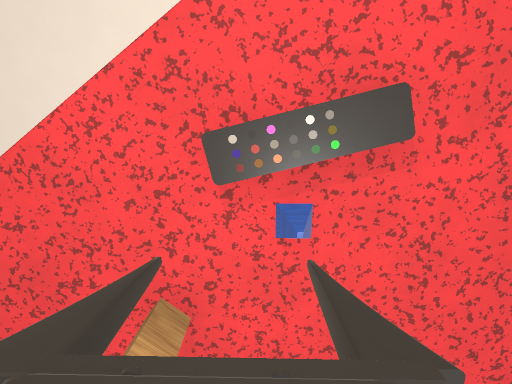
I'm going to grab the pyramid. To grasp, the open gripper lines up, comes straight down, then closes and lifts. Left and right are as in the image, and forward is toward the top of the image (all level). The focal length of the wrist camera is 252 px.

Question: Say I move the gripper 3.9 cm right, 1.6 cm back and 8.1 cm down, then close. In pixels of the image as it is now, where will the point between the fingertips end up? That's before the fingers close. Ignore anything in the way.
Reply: [287, 234]

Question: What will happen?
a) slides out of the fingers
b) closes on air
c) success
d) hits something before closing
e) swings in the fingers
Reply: c
